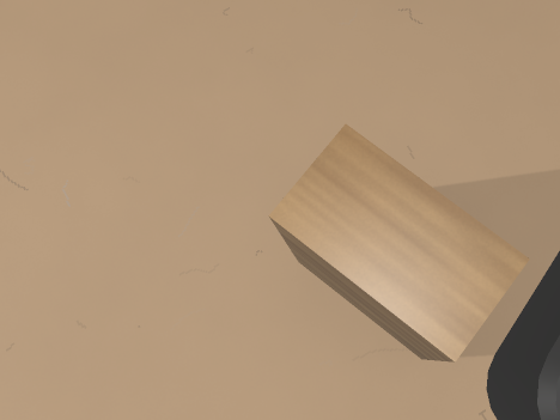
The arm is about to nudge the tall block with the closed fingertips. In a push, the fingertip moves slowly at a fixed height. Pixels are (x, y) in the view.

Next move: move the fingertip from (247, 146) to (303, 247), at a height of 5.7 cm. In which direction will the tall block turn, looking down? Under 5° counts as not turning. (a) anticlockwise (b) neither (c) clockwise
a
